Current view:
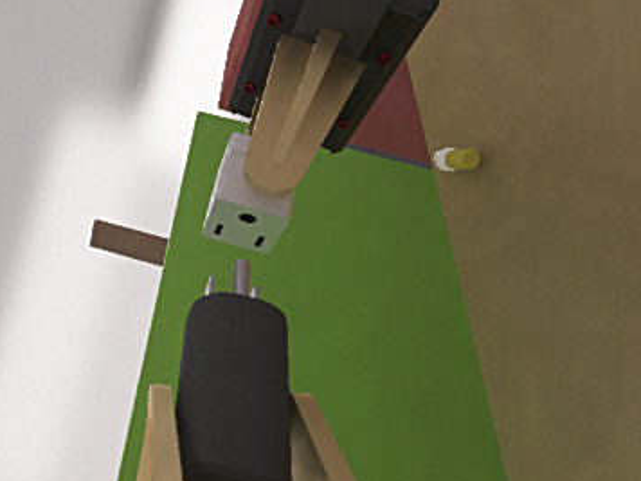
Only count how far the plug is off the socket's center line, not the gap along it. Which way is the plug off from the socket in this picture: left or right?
right
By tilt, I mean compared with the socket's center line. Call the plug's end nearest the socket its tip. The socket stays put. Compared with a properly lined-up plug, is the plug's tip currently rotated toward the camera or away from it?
The tip is rotated 14° away from the camera.
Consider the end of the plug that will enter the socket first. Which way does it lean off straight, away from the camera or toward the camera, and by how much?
Away from the camera, 14°
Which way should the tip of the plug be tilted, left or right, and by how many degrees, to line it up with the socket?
Right, 7 degrees
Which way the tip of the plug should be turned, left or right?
It should be turned to the right.
